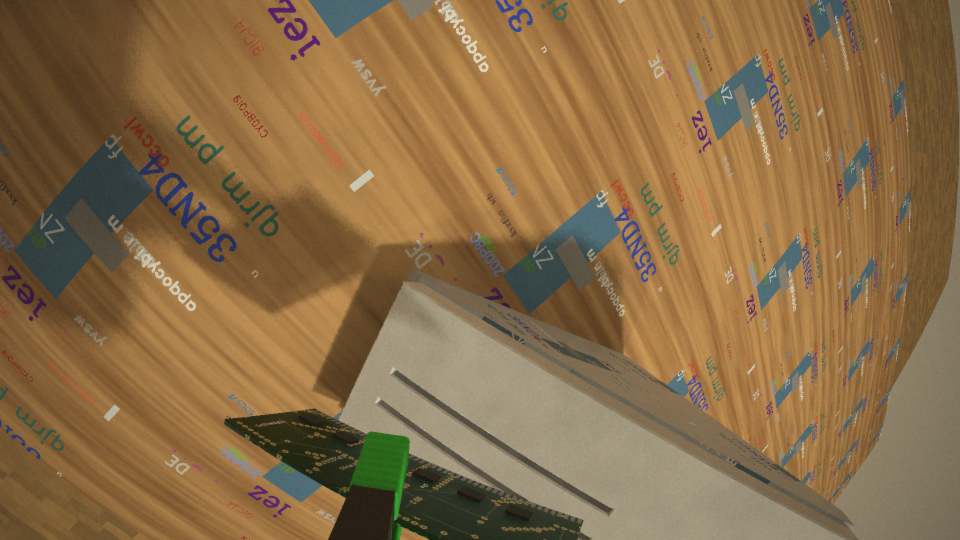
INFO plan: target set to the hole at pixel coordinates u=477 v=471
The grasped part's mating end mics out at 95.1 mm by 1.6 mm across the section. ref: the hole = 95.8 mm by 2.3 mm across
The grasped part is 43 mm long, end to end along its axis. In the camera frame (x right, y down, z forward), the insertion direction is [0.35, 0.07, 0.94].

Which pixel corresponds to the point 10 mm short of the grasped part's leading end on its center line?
(421, 474)
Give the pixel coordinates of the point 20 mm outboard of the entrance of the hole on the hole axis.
(456, 490)
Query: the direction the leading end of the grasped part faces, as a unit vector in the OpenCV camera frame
[0.30, 0.16, 0.94]
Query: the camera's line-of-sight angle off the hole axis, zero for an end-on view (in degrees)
28.2
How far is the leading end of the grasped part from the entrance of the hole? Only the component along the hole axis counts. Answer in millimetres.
30.6 mm
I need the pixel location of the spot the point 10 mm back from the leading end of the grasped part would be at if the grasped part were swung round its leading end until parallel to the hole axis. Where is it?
(420, 476)
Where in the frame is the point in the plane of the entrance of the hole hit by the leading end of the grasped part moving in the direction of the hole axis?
(471, 441)
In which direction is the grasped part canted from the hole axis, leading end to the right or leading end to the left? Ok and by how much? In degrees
2.4° left
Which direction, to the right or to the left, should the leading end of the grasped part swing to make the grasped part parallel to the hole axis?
right
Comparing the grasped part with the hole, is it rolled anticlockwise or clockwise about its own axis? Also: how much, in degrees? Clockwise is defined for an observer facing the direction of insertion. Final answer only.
13.6° anticlockwise
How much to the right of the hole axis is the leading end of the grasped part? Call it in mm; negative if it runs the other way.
-2.5
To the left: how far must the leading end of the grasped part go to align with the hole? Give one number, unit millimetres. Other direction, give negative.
-2.5
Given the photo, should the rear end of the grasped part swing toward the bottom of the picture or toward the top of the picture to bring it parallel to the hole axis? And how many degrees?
5.4° down
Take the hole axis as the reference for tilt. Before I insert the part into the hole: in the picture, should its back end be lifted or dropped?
Dropped
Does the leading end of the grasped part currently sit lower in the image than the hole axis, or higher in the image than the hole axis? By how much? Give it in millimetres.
11.5 mm higher
